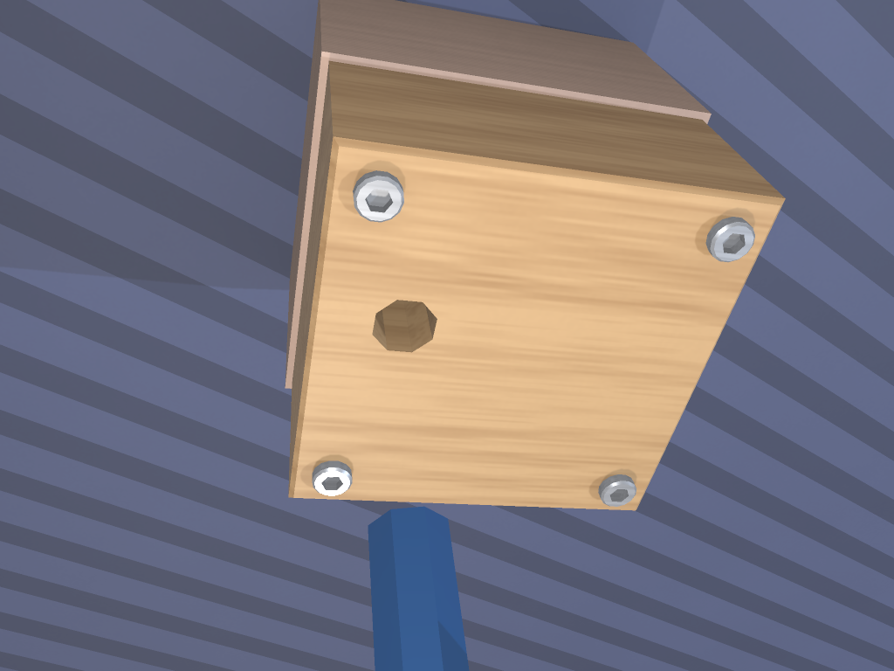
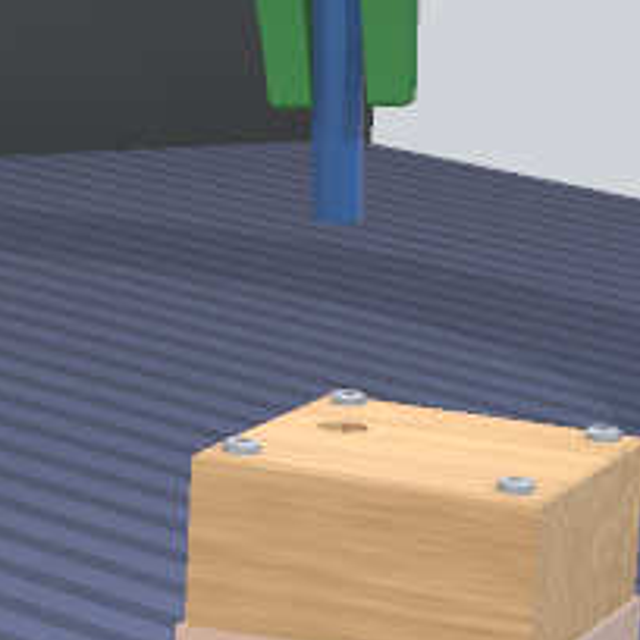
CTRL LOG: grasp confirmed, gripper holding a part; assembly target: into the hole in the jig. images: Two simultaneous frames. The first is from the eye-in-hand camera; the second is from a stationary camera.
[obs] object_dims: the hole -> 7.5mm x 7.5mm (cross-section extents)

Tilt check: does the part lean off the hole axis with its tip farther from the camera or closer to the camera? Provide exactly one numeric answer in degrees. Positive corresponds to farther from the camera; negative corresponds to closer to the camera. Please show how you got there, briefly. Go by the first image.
If it were straight, the part would be seen about 50° from end-on
It's seen about 55° from end-on
Its back end leans 55 - 50 = 5° farther from the camera, so its tip points closer to the camera
So: -5

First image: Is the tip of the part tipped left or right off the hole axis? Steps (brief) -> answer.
Tip at (408, 531)
10 mm back along its center line: (418, 637)
If it were straight, that would be at (420, 630)
The difference has a component of 3.3 px left
At about 12.6 px/mm, that's 3.3 / 12.6 = 0.3 mm
Its back end leans asin(0.3 / 10) = 2° that way, so its tip points right
So: Right

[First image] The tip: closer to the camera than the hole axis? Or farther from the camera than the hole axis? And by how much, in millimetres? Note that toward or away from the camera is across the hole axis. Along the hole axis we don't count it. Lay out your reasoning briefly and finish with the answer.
The first image: tip at (408, 531), hole at (404, 326)
The second image: tip at (336, 217), hole at (342, 426)
Let g be the gap along the axis, d the offset away from the first image's camera, and s the offset to the right in the first image
s ≈ -2.6 mm
In the first image it looks 18.1 mm out along the axis: 0.58 g + 0.81 d + 0.02 s = 18.1
In the second image it looks 31.3 mm out along the axis: 0.98 g - 0.21 d - 0.02 s = 31.3
Solving: g = 31.8 mm, d = -0.4 mm
So: Closer, 0.4 mm
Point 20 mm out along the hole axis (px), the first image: (422, 440)
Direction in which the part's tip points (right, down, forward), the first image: [-0.11, -0.66, 0.74]
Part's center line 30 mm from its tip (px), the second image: (339, 18)
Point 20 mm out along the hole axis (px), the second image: (349, 297)
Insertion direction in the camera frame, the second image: [-0.09, 0.95, 0.28]
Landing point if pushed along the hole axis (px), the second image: (326, 424)
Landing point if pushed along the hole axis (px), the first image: (383, 326)
